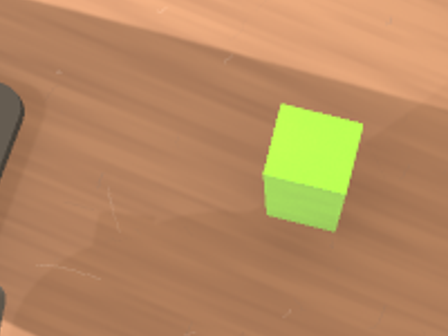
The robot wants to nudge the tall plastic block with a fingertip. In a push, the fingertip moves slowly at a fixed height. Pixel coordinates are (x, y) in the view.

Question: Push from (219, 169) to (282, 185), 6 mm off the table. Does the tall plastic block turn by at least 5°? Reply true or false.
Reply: false
